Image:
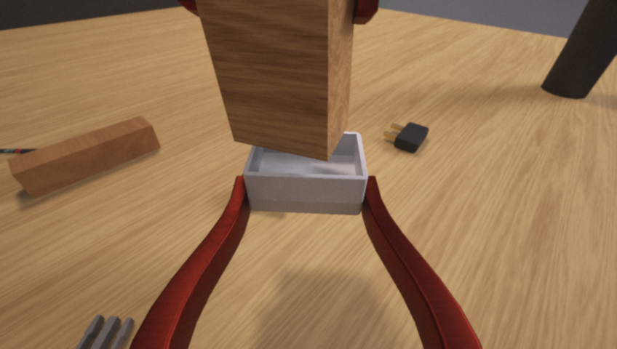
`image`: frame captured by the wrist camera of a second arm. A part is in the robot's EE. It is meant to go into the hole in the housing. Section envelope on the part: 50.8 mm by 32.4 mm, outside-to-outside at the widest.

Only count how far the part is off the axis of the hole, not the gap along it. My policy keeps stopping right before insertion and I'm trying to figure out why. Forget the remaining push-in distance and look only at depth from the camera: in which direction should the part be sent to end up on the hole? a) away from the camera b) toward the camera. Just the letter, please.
b

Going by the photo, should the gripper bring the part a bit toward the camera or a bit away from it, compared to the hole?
A bit toward the camera, 7 mm.

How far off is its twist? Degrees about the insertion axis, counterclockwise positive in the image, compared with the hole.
-19.6

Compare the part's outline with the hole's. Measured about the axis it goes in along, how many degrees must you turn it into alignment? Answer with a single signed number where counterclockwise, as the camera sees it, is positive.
+19.6 degrees

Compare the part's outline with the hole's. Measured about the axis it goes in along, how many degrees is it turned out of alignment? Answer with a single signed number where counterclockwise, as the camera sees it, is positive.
-19.6 degrees

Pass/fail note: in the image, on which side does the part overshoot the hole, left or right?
Left

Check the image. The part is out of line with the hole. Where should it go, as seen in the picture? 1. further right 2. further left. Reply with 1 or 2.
1

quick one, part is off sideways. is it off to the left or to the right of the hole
to the left

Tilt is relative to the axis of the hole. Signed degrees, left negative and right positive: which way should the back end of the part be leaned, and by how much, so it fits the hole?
+3.0°

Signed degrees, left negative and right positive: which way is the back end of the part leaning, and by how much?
-3.0°

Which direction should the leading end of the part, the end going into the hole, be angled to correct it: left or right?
left
